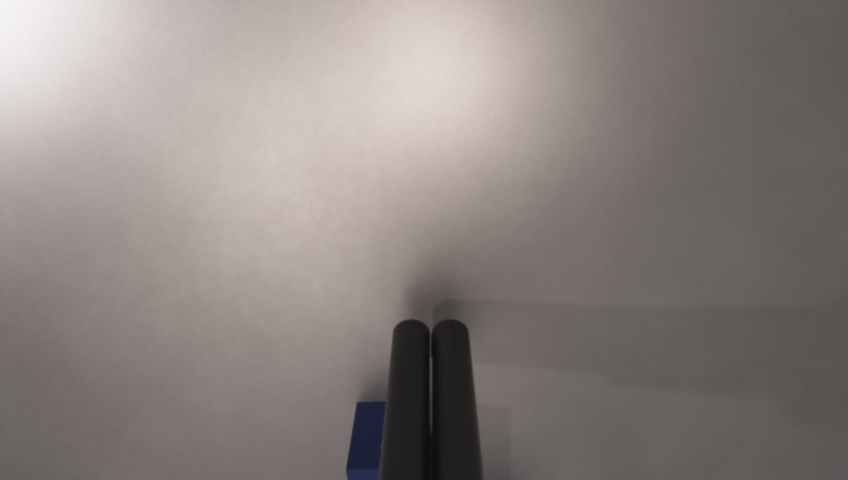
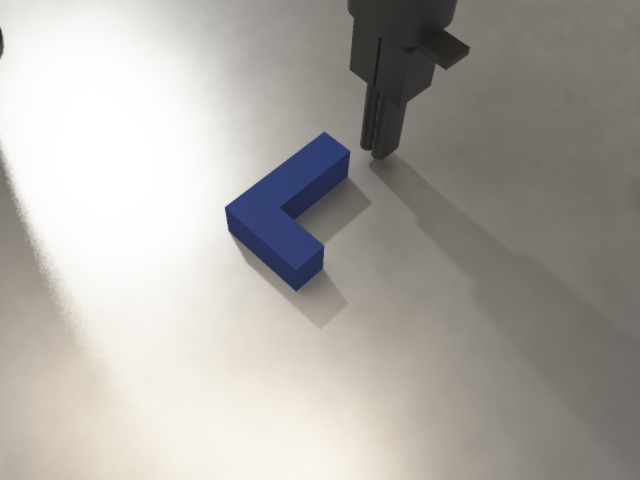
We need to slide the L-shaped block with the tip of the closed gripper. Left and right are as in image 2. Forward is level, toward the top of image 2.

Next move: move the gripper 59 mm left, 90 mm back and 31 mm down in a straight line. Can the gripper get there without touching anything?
No
